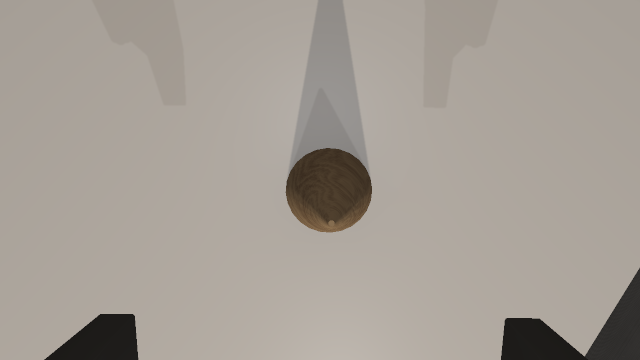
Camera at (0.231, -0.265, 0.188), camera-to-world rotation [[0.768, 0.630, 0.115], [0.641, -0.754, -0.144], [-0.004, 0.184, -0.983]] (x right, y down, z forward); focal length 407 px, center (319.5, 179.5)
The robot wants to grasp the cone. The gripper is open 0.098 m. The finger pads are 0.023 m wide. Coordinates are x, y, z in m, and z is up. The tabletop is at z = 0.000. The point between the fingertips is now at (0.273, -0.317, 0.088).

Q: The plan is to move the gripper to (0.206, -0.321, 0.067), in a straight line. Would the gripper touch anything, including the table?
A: No.

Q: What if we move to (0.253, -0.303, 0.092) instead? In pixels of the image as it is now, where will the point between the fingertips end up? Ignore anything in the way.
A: (290, 280)

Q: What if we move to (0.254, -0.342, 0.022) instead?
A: (248, 276)

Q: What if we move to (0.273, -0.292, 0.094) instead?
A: (383, 301)

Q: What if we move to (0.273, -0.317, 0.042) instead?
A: (320, 281)

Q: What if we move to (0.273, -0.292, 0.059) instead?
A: (366, 251)
